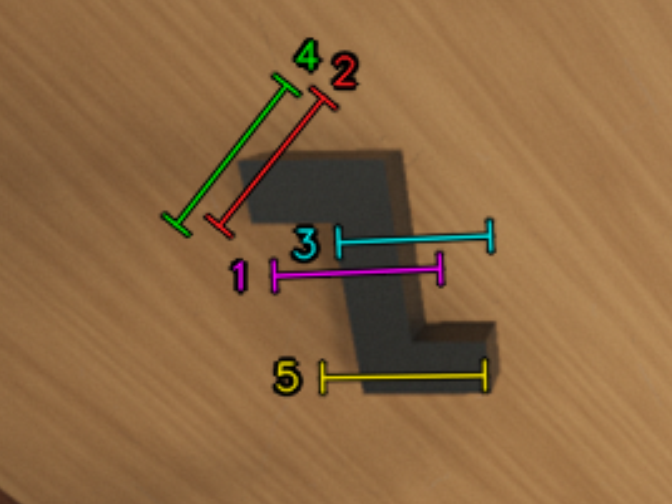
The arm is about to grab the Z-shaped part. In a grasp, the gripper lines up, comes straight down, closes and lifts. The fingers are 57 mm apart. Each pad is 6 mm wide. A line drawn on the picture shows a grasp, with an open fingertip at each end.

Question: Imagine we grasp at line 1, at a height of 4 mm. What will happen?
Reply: It's held firmly, and lifts cleanly.
